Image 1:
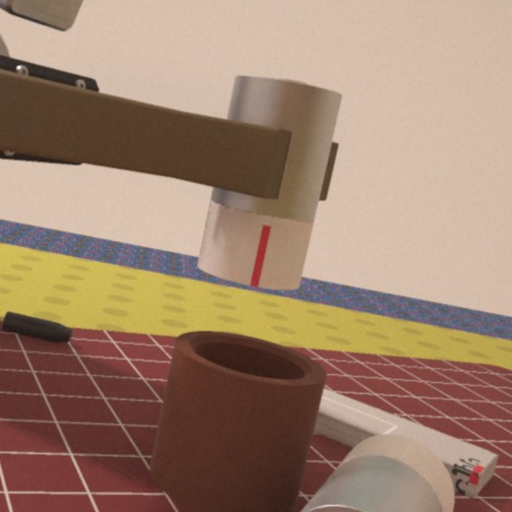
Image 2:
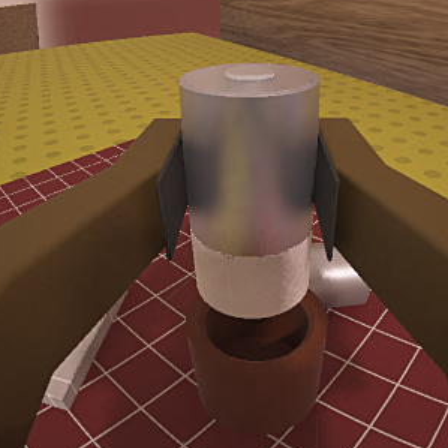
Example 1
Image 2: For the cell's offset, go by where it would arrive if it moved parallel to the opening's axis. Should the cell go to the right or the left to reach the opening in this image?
The right
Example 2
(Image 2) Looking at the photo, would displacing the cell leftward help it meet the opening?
No
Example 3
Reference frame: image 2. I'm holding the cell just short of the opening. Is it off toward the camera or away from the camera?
It's off toward the camera.
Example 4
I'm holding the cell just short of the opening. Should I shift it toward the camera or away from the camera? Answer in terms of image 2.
I should shift it away from the camera.
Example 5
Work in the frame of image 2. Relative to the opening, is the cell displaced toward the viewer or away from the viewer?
Toward the viewer
